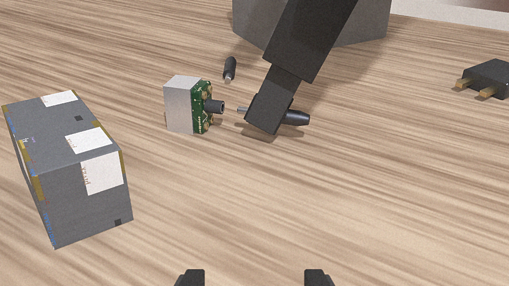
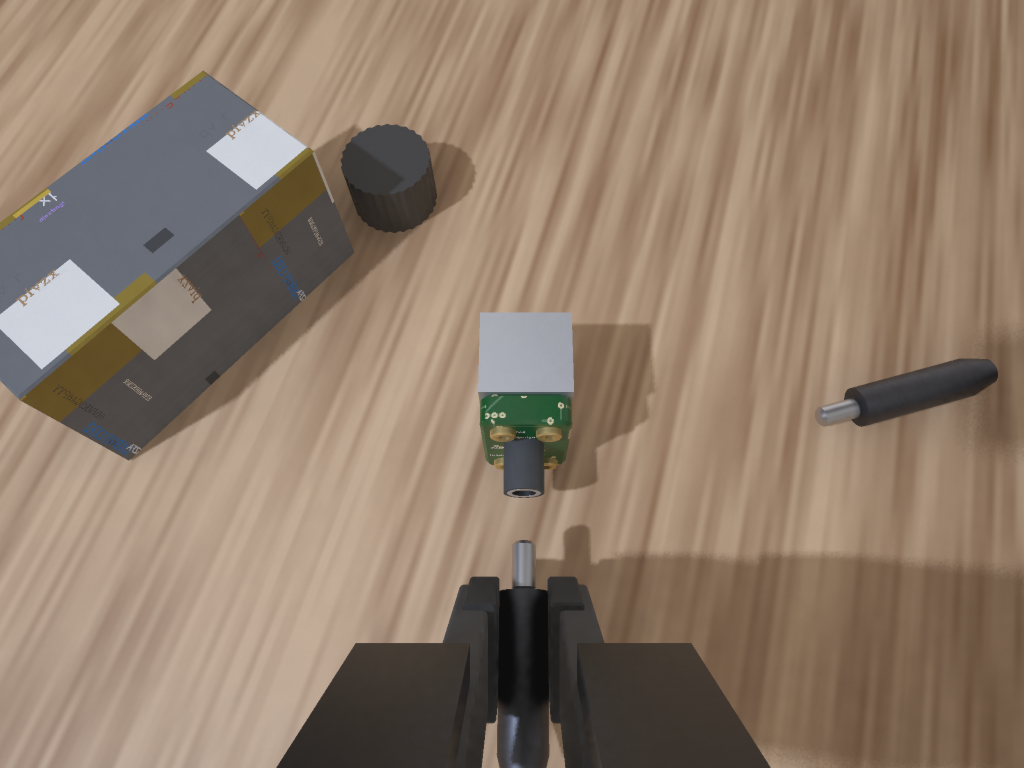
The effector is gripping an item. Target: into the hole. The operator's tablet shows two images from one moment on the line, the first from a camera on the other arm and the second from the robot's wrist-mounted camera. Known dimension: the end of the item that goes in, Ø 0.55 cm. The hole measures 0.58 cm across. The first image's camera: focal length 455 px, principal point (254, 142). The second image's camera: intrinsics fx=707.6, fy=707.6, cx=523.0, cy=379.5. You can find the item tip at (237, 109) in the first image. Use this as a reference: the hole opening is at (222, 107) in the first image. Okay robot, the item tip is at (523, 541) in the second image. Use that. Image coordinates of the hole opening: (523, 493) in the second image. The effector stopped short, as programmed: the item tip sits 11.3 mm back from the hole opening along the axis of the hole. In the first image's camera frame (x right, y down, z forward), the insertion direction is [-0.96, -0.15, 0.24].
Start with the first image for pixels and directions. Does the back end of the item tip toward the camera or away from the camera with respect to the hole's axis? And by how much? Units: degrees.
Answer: 0°

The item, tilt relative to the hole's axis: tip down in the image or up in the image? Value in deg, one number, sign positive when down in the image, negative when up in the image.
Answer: 0
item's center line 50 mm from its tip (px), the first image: (308, 119)
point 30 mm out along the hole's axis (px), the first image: (263, 113)
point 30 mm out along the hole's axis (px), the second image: (523, 627)
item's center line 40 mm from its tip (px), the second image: (523, 735)
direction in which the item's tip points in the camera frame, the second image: [0.00, -0.92, 0.39]
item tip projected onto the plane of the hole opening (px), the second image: (523, 492)
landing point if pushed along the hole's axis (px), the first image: (222, 107)
